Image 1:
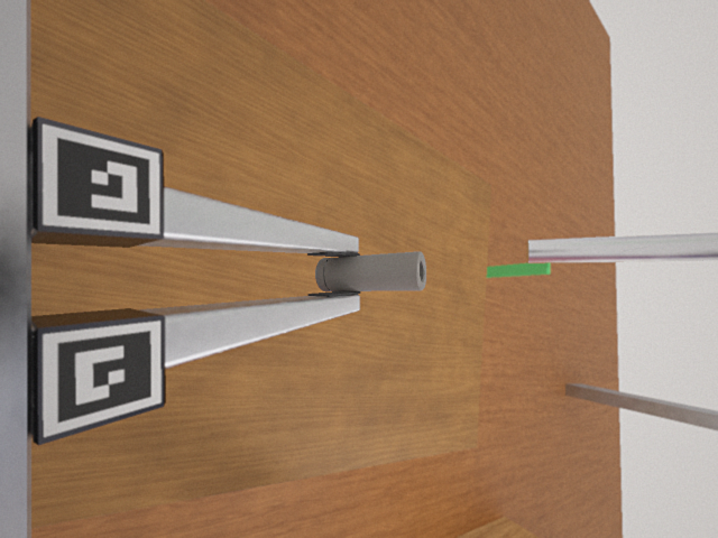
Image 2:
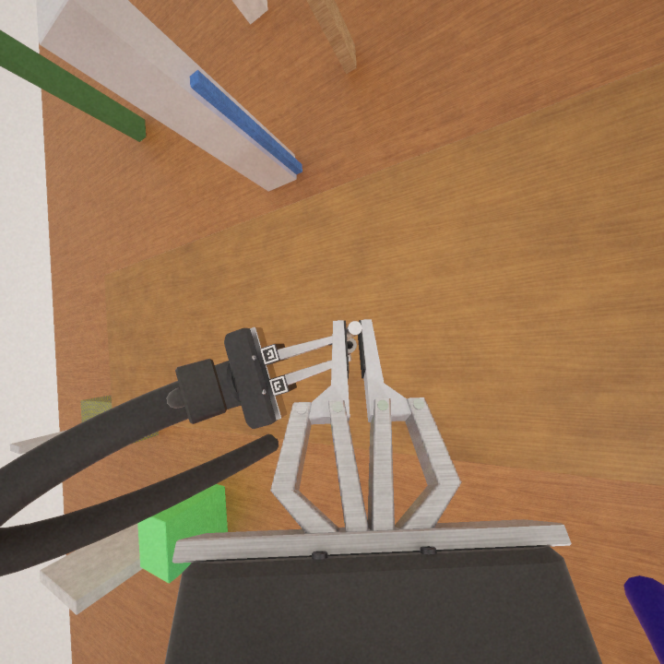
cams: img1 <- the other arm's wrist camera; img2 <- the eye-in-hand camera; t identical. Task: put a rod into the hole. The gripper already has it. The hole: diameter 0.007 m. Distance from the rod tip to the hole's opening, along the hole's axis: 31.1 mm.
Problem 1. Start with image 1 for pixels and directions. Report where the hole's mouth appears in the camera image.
x=422, y=270
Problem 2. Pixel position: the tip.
x=527, y=251
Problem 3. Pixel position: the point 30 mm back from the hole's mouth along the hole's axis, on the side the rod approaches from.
x=522, y=266
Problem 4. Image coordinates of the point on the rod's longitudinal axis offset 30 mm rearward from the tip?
x=670, y=247
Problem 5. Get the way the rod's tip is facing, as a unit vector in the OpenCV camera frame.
[-0.91, 0.01, 0.41]
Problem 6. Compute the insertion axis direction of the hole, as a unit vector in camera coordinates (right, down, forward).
[-0.90, 0.04, 0.43]
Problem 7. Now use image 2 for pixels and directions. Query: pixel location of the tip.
x=343, y=338
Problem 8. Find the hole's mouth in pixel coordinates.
x=349, y=344
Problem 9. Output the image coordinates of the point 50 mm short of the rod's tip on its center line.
x=350, y=332
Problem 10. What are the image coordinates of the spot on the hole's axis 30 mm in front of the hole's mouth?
x=351, y=342
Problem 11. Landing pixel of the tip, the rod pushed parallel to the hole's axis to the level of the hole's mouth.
x=342, y=341
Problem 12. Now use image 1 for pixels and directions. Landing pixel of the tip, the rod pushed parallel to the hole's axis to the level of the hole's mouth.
x=418, y=258
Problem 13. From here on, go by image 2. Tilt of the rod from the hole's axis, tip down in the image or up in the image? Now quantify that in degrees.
Up, 1.4°
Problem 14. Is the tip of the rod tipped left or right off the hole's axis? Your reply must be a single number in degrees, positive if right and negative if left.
-1.9
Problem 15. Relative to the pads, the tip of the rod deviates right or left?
Left
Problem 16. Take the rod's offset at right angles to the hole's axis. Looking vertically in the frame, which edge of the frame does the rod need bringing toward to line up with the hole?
The bottom edge
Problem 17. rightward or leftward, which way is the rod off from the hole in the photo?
leftward
